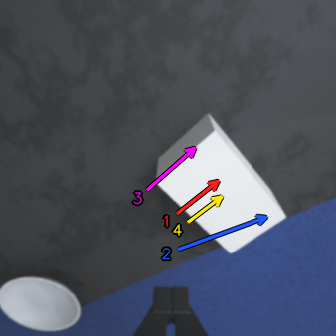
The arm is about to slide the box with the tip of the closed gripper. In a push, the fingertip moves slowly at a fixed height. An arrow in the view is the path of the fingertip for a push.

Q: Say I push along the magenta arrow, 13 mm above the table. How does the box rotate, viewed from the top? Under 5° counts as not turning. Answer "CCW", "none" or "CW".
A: CW
